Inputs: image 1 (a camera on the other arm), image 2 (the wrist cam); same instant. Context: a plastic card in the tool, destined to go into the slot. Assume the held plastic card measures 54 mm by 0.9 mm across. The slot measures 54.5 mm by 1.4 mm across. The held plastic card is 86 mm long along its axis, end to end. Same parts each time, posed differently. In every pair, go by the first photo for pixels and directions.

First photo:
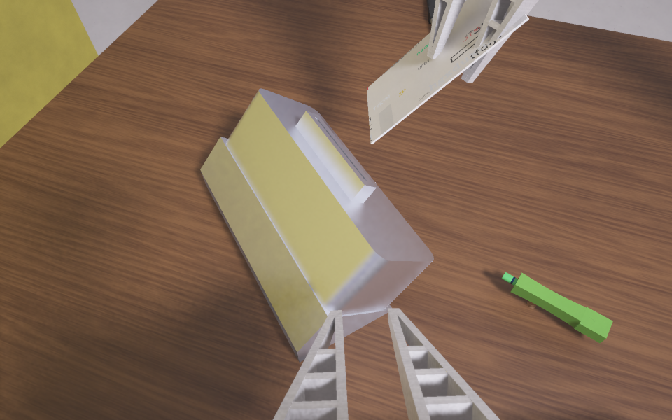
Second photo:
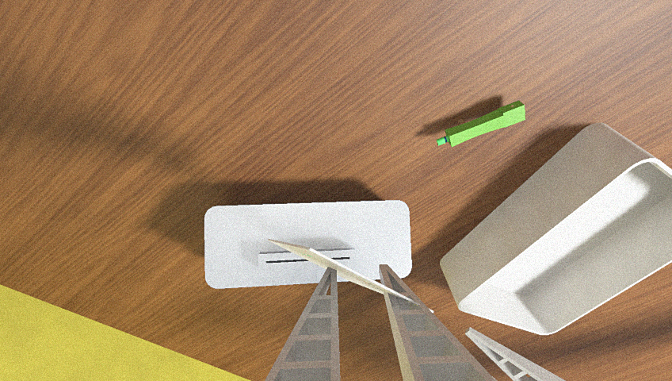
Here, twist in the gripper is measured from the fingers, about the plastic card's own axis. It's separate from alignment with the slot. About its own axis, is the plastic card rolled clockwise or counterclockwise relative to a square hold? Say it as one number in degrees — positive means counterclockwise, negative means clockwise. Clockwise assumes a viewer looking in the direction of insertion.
-29

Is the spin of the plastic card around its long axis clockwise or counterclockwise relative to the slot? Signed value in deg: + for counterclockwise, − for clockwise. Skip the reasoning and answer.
-29

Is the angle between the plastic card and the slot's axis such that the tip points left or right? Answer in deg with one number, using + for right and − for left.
-12

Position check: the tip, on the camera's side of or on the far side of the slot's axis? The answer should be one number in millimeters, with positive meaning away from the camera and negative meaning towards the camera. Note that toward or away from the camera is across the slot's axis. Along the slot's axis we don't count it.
2.5
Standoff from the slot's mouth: 23.6 mm

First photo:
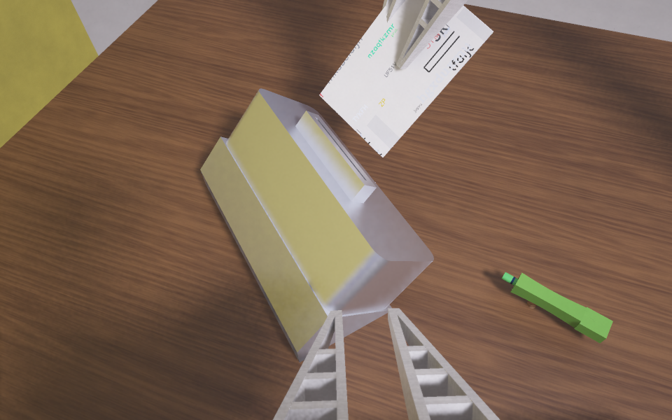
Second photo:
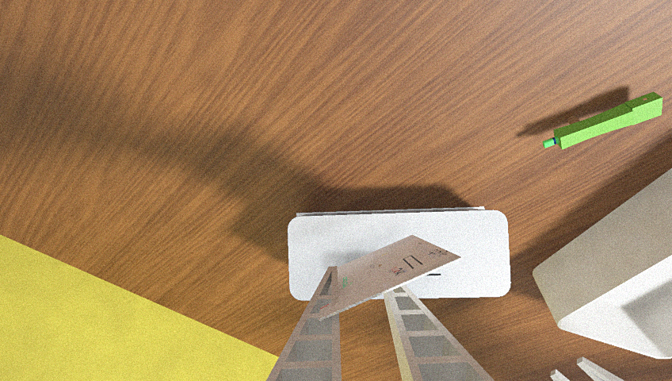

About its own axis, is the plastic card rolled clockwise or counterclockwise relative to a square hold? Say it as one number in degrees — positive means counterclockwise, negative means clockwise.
22

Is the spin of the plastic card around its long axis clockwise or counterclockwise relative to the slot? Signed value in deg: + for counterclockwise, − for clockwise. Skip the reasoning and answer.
22

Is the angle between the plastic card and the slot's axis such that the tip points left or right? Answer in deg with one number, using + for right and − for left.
-2

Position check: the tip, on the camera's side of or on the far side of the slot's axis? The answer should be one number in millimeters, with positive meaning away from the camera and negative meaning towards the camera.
21.0
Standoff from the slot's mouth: 7.5 mm

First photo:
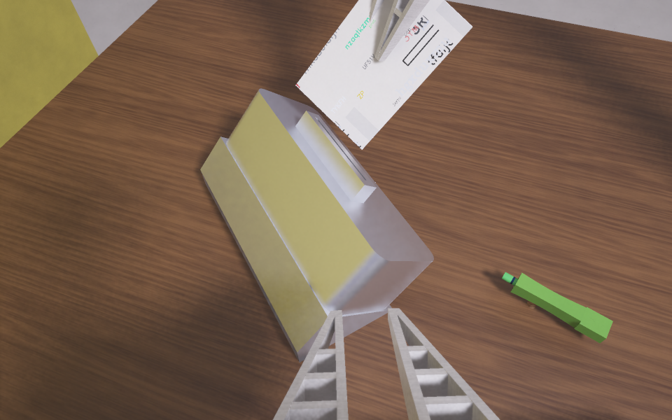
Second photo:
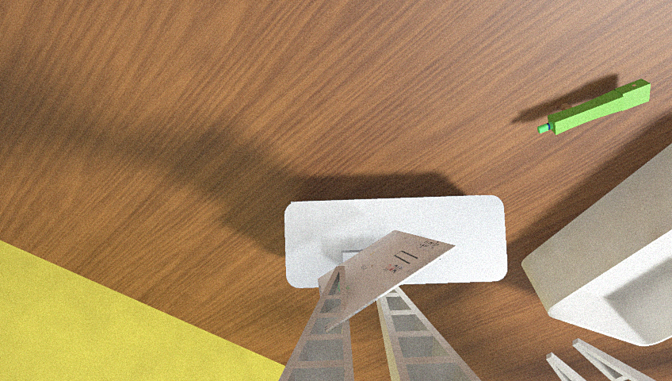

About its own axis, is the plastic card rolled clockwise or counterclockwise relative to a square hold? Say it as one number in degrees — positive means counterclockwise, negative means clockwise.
30

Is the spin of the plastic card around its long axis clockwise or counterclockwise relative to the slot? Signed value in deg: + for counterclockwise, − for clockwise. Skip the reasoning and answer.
30

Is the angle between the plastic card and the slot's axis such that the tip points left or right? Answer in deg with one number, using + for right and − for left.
-3

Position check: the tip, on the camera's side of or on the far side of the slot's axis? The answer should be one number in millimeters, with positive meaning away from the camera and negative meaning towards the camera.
18.7
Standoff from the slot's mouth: 4.3 mm

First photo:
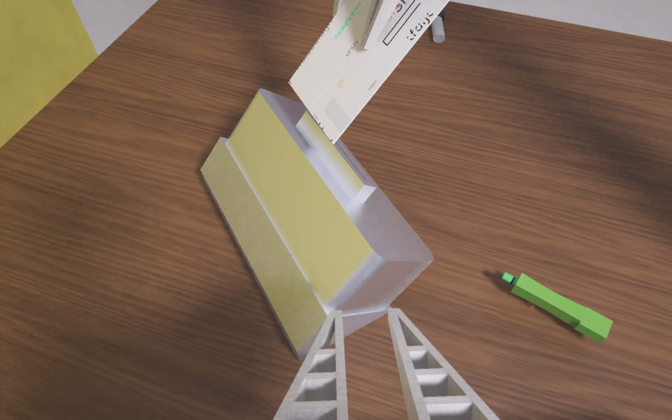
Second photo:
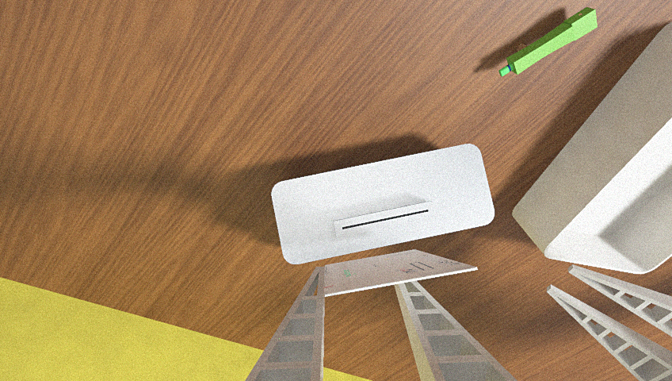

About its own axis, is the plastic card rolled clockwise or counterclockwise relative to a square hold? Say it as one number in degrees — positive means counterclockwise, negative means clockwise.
8

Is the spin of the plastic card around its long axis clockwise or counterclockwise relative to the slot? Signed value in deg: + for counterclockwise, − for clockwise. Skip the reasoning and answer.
-2

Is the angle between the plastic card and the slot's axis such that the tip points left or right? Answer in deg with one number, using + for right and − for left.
-2

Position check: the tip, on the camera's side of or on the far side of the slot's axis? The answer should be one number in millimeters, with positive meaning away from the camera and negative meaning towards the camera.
-5.2
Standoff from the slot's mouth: 7.4 mm

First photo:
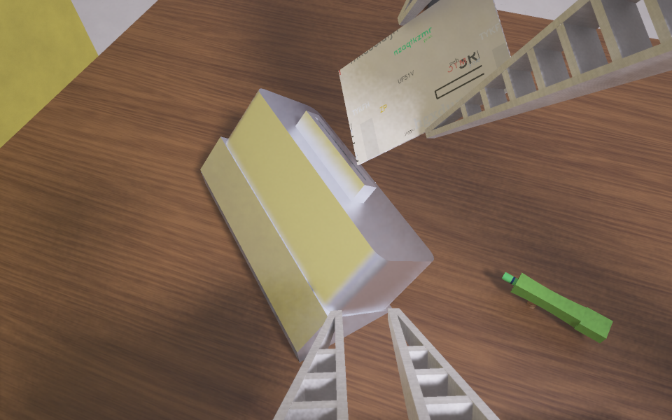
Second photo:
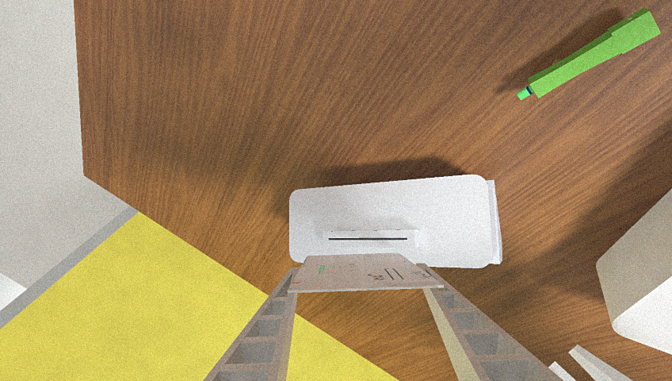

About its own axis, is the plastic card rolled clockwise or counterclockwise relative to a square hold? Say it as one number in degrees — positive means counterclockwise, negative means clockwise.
0

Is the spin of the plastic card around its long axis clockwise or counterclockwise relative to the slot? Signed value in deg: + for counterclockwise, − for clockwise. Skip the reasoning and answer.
0

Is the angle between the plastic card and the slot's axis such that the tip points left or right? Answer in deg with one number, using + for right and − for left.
-19

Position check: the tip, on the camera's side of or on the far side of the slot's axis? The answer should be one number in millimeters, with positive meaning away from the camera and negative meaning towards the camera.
-6.4
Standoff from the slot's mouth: 17.9 mm
